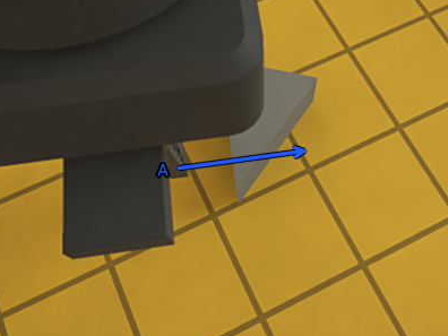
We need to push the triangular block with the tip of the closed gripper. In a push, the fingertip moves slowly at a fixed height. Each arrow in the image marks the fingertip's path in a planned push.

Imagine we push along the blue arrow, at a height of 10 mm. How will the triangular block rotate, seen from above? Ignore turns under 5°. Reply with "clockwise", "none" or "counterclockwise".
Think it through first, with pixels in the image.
The push goes from (179, 168) to (304, 150).
In the image, it goes mostly right.
The center of mass is at (258, 116).
The push's line passes below the center of mass.
Pushing right, below the center of mass, turns it counterclockwise.
Answer: counterclockwise
